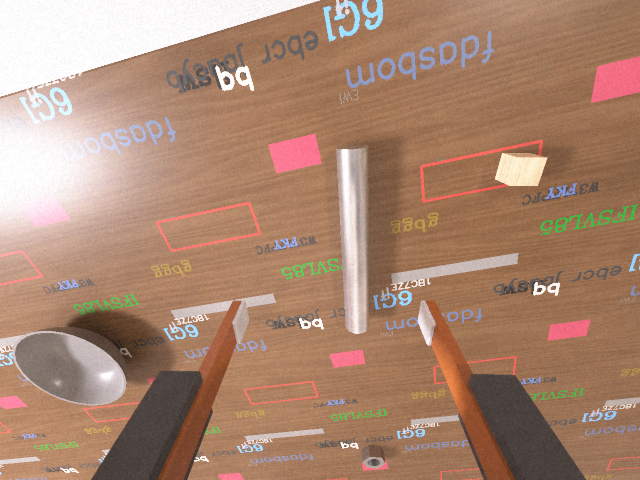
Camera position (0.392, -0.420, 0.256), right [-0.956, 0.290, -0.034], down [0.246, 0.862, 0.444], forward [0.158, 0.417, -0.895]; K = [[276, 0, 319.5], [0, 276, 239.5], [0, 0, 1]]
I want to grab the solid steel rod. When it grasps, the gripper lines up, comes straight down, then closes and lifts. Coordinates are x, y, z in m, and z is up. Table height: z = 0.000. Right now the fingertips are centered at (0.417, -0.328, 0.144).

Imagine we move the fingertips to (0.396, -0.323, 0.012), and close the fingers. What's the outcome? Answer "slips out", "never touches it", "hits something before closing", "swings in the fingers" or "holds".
swings in the fingers

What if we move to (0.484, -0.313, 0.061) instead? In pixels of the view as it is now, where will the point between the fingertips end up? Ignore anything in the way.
(260, 273)

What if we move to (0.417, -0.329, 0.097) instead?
(331, 261)
